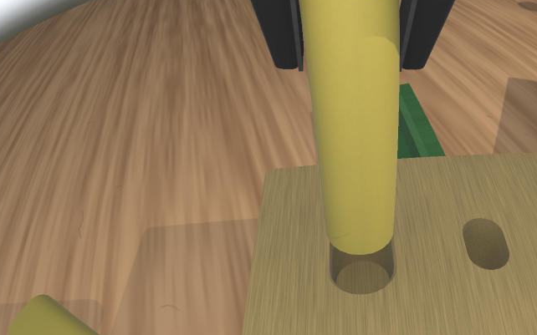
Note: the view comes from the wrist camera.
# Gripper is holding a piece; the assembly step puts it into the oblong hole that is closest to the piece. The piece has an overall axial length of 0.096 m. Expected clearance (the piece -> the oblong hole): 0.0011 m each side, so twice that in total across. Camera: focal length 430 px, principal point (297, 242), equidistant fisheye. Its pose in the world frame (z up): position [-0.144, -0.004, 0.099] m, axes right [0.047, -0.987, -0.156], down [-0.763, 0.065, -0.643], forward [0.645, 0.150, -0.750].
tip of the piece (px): (358, 214)
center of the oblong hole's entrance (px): (360, 251)
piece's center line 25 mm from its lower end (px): (356, 138)
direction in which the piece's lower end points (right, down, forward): [0.12, 0.65, 0.75]
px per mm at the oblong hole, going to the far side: 2.5
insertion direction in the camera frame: [0.16, 0.64, 0.75]
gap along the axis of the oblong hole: 2.10 cm
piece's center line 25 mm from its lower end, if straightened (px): (352, 139)
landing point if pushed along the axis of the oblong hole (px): (362, 261)
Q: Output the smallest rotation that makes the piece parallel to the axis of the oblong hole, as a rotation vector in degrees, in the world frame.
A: [-2, 0, 0]
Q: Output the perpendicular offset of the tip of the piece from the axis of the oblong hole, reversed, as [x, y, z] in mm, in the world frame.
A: [4.1, 0.3, 0.0]
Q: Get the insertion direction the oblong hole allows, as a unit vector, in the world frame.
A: [0.00, 0.00, -1.00]
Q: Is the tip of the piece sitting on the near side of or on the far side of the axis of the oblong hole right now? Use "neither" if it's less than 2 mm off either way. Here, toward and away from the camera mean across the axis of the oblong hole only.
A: near side
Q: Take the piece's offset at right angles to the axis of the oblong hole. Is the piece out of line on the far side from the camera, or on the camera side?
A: On the camera side, 4.1 mm.
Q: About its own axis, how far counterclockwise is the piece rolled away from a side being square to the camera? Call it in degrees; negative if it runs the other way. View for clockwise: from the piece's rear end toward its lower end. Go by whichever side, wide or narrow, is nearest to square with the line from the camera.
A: 2
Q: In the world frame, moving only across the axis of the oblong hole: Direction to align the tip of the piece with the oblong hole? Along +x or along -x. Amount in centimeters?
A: 0.41 cm +x
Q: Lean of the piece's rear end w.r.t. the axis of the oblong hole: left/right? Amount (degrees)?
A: 2° right
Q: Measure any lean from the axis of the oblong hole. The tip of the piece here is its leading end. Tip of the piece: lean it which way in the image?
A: Right
